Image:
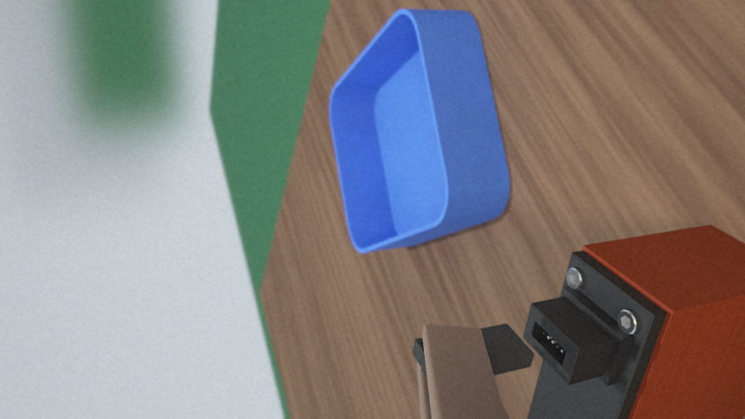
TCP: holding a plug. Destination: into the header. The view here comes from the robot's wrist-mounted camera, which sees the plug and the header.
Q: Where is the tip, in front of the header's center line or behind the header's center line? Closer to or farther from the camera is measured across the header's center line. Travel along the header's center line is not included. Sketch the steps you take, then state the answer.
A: Tip at [519, 344], header at [548, 343]
Gap along the axis ≈ 8.3 mm
Pushed straight in, it lands at [543, 338]
Its miss has a component of 3.1 px away from the viewer
Scale that way ≈ 2.17 px/mm
Offset = 3.1 / 2.17 = 1.4 mm
So: Behind
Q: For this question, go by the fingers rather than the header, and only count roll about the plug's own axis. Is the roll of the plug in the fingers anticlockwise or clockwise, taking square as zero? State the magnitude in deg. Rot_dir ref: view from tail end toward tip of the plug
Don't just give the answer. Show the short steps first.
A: Across its tip, its midline runs from [506, 329] to [533, 360]
Square in the fingers, that would run from [505, 329] to [533, 359]
So it's rolled about 1° clockwise
So: Clockwise, 1°
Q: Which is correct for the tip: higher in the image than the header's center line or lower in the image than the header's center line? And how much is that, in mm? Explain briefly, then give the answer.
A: Tip at [519, 344], header at [548, 343]
Gap along the axis ≈ 8.3 mm
Pushed straight in, it lands at [543, 338]
Its miss has a component of 5.3 px toward the top of the picture
Scale that way ≈ 3.74 px/mm
Offset = 5.3 / 3.74 = 1.4 mm
So: Higher, 1.4 mm
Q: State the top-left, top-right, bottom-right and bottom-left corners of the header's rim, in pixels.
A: [535, 321], [566, 351], [561, 366], [531, 335]
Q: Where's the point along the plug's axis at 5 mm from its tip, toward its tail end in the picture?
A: [504, 347]
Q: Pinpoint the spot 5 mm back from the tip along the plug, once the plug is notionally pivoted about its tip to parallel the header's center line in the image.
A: [504, 347]
